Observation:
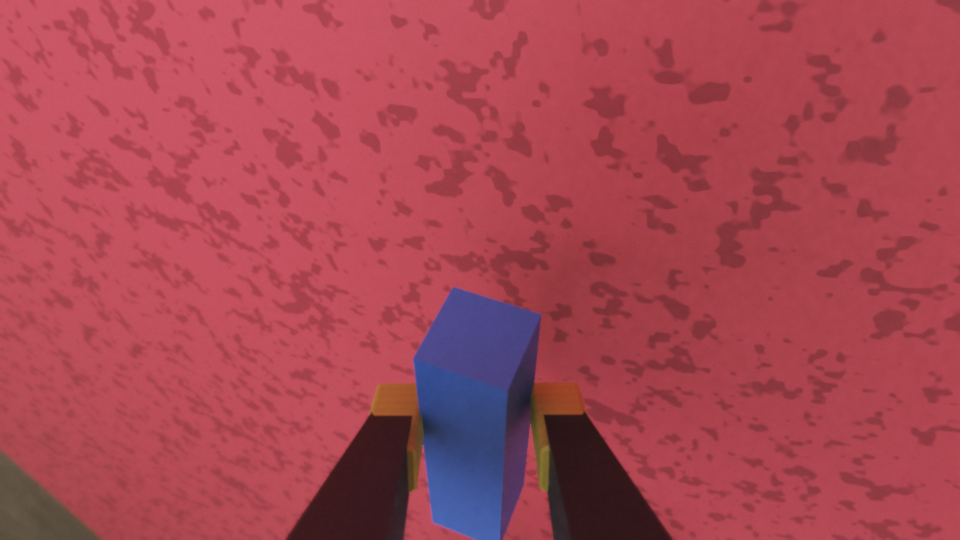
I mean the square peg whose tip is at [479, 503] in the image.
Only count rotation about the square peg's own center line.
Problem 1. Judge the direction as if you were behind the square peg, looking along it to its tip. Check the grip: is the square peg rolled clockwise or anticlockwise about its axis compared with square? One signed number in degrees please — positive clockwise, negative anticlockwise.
22.3
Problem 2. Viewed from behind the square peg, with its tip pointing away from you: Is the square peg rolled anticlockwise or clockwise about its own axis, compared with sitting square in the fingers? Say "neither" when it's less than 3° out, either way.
clockwise
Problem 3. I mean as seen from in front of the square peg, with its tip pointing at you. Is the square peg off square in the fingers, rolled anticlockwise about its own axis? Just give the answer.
yes
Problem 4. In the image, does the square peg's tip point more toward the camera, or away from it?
away
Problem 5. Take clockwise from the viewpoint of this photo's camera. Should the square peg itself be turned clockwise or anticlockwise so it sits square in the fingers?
anticlockwise
